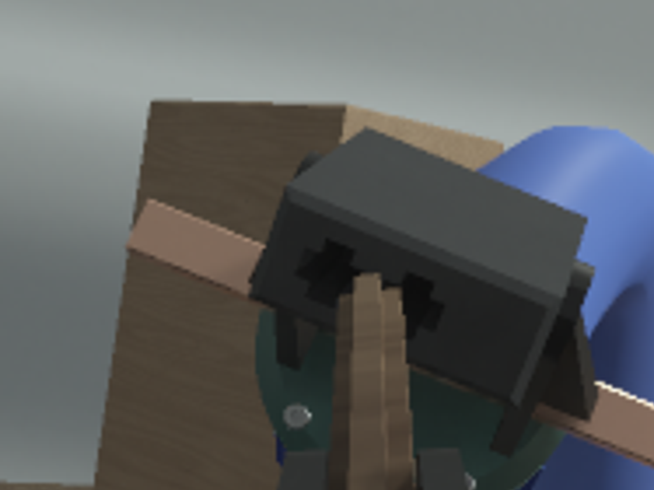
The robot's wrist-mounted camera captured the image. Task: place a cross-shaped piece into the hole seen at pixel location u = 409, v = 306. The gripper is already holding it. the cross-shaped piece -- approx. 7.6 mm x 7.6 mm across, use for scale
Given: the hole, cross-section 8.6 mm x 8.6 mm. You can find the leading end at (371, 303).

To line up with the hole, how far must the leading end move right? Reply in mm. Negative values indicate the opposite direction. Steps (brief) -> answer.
Leading end at (371, 303), hole at (409, 306)
Gap along the axis ≈ 7.7 mm
Pushed straight in, it lands at (382, 288)
Its miss has a component of 26.0 px left
Scale that way ≈ 7.58 px/mm
Offset = 26.0 / 7.58 = 3.4 mm
Final answer: 3.4

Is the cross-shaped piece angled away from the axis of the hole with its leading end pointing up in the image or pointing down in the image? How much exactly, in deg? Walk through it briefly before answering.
Leading end at (371, 303)
50 mm back along its center line: (372, 463)
If it were straight, that would be at (263, 443)
The difference has a component of 19.0 px down in the image
At about 10.04 px/mm, that's 19.0 / 10.04 = 1.9 mm
Its rear end leans asin(1.9 / 50) = 2° that way, so its leading end points up in the image
Final answer: 2° up

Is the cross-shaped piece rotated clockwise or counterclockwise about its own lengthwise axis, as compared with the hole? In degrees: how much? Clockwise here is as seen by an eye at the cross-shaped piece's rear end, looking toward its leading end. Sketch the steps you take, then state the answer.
Across its leading end, its midline runs from (340, 307) to (401, 299)
Matched to the hole, that would run from (342, 293) to (399, 313)
So it's rolled about 27° counterclockwise
Final answer: 27° counterclockwise

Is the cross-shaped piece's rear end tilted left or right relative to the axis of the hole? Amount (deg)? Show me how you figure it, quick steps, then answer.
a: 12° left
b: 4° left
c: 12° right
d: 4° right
Leading end at (371, 303)
50 mm back along its center line: (372, 463)
If it were straight, that would be at (263, 443)
The difference has a component of 105.8 px right
At about 10.5 px/mm, that's 105.8 / 10.5 = 10.1 mm
Its rear end leans asin(10.1 / 50) = 12° that way, so its leading end points left
Final answer: c

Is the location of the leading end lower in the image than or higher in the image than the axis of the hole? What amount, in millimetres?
2.3 mm higher

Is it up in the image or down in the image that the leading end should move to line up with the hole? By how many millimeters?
2.3 mm down
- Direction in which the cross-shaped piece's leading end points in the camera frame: [-0.09, -0.33, 0.94]
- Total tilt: 12°
